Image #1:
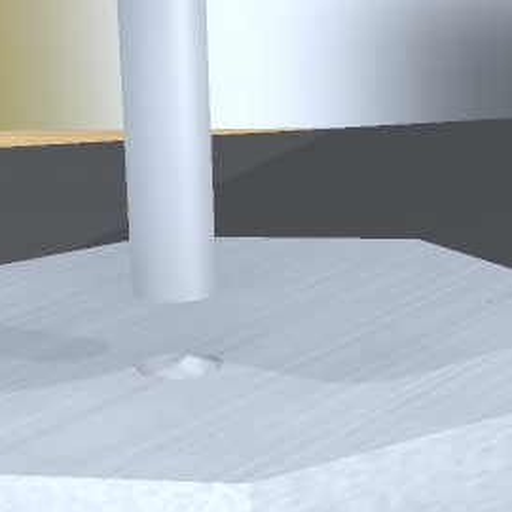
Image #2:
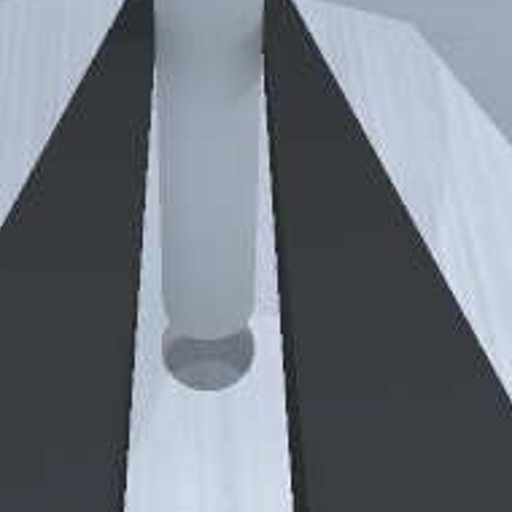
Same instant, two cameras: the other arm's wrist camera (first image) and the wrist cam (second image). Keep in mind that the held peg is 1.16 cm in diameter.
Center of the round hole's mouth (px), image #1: [180, 365]
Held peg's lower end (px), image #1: [174, 292]
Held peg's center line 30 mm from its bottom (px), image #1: [164, 70]
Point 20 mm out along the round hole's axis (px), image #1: [168, 225]
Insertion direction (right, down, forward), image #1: [0.04, 0.92, 0.39]
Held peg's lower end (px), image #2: [208, 299]
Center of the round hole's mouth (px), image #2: [207, 346]
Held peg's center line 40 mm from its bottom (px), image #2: [208, 67]
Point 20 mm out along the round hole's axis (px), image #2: [207, 253]
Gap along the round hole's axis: 10.6 mm
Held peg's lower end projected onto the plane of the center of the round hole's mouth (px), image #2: [208, 346]
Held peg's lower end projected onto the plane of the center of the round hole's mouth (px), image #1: [180, 365]
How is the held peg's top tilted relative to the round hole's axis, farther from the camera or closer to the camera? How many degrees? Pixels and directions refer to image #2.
Farther, 3°
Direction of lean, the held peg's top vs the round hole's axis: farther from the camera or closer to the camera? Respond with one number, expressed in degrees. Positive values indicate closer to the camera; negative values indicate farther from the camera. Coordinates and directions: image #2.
-3
